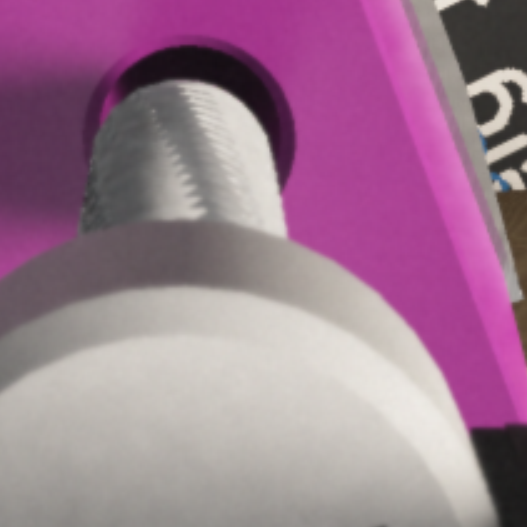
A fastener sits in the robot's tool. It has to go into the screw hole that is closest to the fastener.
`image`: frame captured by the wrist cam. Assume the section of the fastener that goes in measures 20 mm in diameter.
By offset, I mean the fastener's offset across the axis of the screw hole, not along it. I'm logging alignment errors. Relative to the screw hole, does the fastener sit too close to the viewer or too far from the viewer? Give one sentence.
It sits too far from the viewer.
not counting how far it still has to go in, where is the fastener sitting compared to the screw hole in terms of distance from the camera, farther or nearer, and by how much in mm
farther, 1 mm
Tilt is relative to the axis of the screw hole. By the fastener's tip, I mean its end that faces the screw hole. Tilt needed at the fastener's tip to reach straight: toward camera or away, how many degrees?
Toward, 6°
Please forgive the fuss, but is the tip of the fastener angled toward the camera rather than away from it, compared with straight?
No
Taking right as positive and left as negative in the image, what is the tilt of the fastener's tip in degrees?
-3°
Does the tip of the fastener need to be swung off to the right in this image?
Yes.
